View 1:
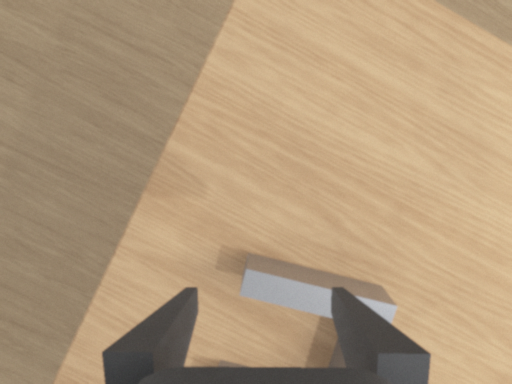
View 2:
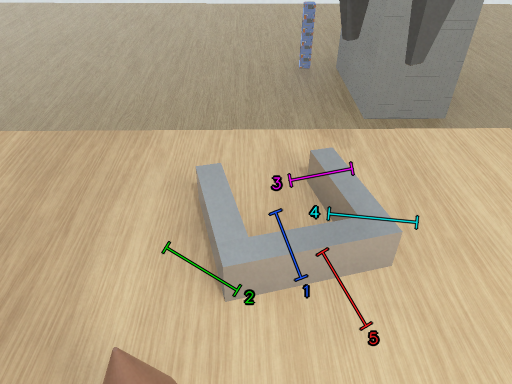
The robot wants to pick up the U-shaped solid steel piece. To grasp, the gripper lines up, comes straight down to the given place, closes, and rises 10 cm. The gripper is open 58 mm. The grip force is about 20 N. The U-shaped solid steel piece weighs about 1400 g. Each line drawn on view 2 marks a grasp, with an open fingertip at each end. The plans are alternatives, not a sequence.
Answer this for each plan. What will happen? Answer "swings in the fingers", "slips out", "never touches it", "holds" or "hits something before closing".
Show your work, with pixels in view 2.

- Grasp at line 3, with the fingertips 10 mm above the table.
Open fingertips: (290, 180) and (351, 168)
Way in: clear.
The fingers overlap it by 21 mm from their tips.
Width at the pads: 20 mm
Once gripped, the pads press on it head-on.
Weight: about 1400 g
Center of mass: (292, 222), 75 mm horizontally from the middle of where it's gripped
That's more twist than the pads can resist.
Answer: swings in the fingers

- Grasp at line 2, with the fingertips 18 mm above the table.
Open fingertips: (166, 247) and (237, 290)
Way in: clear.
The fingers overlap it by 13 mm from their tips.
They meet a corner or a slope.
That's too steep for friction to hold.
Answer: slips out
